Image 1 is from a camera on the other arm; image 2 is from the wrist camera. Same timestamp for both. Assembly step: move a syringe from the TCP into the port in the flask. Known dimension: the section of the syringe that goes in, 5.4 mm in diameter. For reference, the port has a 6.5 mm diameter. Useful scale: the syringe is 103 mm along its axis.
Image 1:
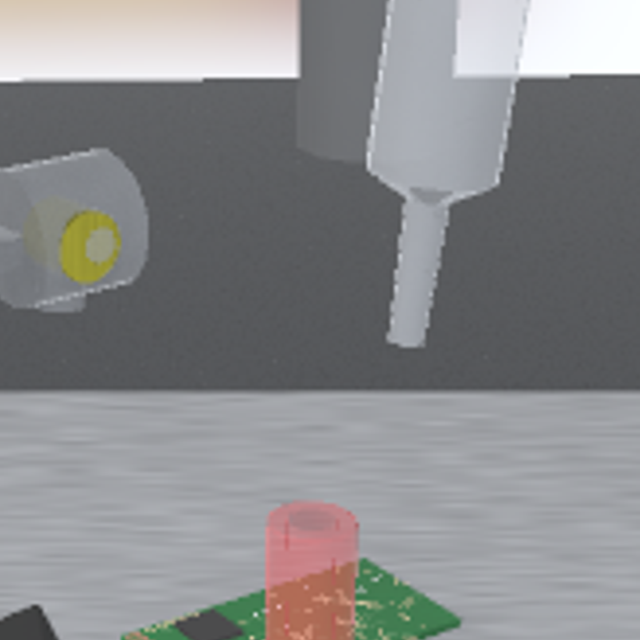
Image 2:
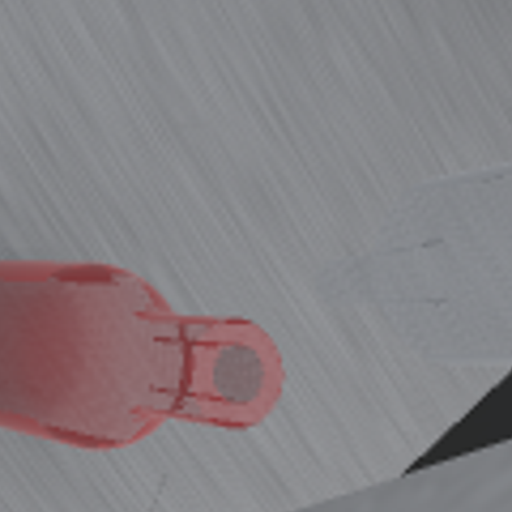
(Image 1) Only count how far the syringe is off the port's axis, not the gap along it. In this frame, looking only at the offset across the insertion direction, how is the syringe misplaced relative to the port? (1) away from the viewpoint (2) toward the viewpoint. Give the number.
2
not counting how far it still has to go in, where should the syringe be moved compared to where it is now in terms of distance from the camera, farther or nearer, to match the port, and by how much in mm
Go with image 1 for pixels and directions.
farther, 1.6 mm
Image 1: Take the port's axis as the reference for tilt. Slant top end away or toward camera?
toward
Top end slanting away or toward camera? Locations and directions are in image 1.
away
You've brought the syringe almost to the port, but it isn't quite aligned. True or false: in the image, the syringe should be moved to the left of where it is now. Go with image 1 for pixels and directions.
True
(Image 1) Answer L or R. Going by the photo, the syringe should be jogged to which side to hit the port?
L
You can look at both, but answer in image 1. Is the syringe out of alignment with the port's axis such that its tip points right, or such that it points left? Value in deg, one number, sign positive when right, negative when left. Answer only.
-5.7
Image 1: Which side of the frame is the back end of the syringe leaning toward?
Right
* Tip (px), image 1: (405, 341)
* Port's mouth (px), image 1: (312, 519)
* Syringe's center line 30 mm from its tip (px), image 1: (443, 99)
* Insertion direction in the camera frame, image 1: [0.02, 0.89, 0.45]
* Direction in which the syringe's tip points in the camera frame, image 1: [-0.08, 0.91, 0.41]
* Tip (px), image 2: (335, 283)
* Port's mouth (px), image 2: (238, 374)
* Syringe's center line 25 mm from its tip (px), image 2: (481, 267)
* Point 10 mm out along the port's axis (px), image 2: (287, 379)
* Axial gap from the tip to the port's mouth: 26.1 mm
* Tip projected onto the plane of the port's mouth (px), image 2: (200, 280)
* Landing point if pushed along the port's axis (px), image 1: (396, 528)
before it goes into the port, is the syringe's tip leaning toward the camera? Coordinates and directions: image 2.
no
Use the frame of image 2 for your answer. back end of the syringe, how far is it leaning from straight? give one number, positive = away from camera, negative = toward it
-5.9°
